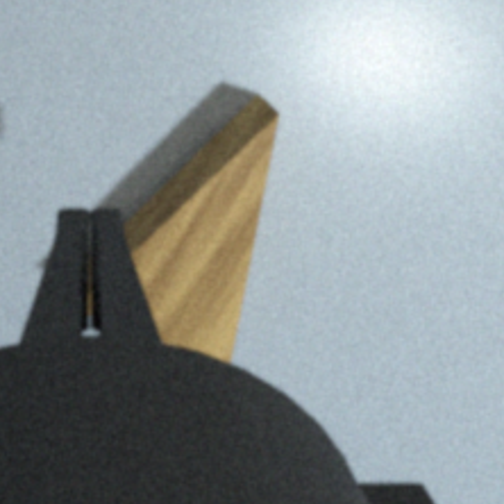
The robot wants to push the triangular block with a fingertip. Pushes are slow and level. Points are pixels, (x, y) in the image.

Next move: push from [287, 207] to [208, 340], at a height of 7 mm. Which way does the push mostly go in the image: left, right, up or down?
down

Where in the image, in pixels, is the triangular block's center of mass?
[186, 251]

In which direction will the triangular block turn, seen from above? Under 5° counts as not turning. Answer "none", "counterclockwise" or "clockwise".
clockwise
